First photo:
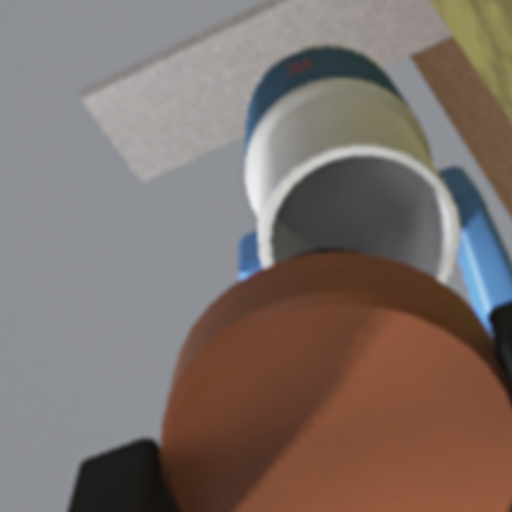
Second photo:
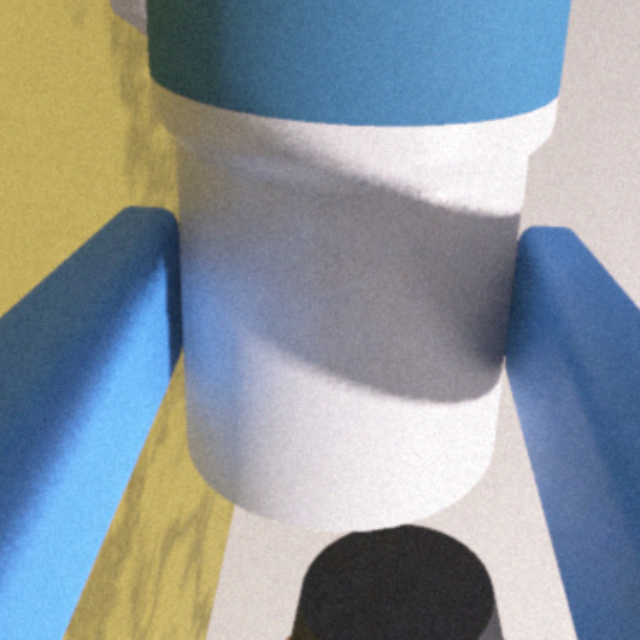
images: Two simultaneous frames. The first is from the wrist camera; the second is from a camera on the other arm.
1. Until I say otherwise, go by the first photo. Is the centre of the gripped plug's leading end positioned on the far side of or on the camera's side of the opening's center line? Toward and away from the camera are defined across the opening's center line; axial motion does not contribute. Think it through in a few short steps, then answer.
The first photo: leading end at x=330, y=320, opening at x=360, y=241
The second photo: leading end at x=397, y=589, opening at x=341, y=428
Let g be the gap along the axis, d the offset away from the first photo's camera, and s the offset to the right in the first photo
s ≈ -7.5 mm
In the first photo it looks 10.0 mm out along the axis: 0.39 g + 0.92 d + 0.05 s = 10.0
In the second photo it looks 19.0 mm out along the axis: 0.82 g + 0.57 d + 0.04 s = 19.0
Solving: g = 22.3 mm, d = 1.8 mm
=> far side

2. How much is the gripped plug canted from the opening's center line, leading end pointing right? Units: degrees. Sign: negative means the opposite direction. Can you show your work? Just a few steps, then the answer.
Leading end at x=330, y=320
30 mm back along its center line: x=340, y=438
If it were straight, that would be at x=352, y=434
The difference has a component of 12.8 px left
At about 8.34 px/mm, that's 12.8 / 8.34 = 1.5 mm
Its back end leans asin(1.5 / 30) = 3° that way, so its leading end points right
=> +3

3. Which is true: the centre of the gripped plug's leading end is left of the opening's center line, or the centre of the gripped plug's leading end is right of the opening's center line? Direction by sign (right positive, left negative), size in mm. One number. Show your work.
Leading end at x=330, y=320, opening at x=360, y=241
Gap along the axis ≈ 22.3 mm
Pushed straight in, it lands at x=319, y=261
Its miss has a component of 44.3 px left
Scale that way ≈ 5.88 px/mm
Offset = 44.3 / 5.88 = 7.5 mm
=> -7.5

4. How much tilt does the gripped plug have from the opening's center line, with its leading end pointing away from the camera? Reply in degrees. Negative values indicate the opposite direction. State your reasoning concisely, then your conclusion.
Leading end at x=330, y=320
30 mm back along its center line: x=340, y=438
If it were straight, that would be at x=352, y=434
The difference has a component of 2.4 px away from the camera
At about 7.22 px/mm, that's 2.4 / 7.22 = 0.3 mm
Its back end leans asin(0.3 / 30) = 1° that way, so its leading end points towards the camera
=> -1

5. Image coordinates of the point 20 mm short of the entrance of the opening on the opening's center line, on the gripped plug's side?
x=375, y=291

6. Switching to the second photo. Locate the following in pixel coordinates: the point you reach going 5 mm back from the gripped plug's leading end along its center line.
x=397, y=620

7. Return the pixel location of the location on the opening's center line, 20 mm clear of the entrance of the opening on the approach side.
x=335, y=565

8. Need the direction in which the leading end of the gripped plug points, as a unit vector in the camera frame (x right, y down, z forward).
[0.01, -0.93, -0.37]

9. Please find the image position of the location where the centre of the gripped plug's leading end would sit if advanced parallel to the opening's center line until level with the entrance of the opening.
x=409, y=436
